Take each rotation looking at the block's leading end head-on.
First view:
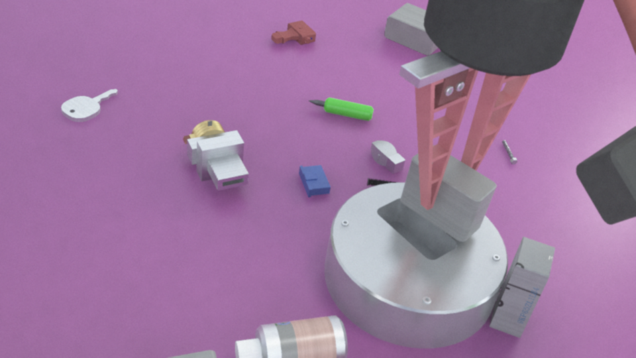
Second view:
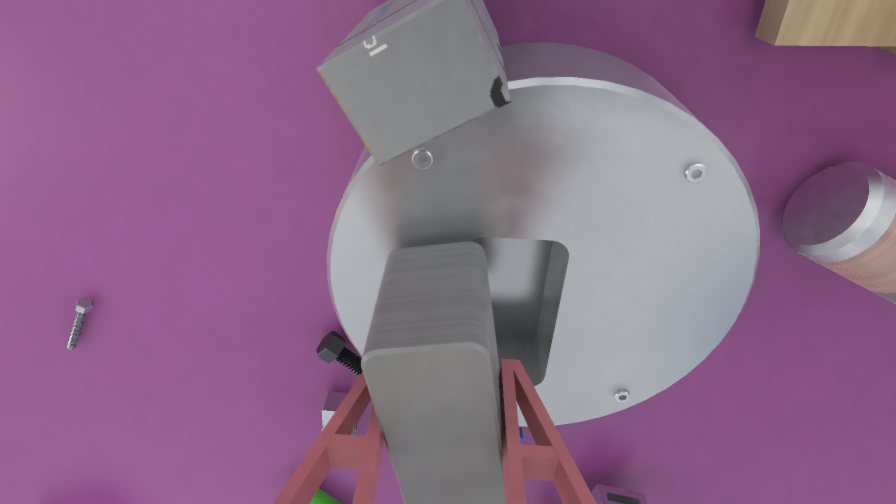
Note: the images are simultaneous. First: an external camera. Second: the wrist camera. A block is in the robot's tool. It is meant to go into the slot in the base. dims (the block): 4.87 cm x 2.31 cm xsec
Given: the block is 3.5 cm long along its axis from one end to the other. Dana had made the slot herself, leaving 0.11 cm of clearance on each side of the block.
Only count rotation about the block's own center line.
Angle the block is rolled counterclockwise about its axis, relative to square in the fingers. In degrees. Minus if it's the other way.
-10
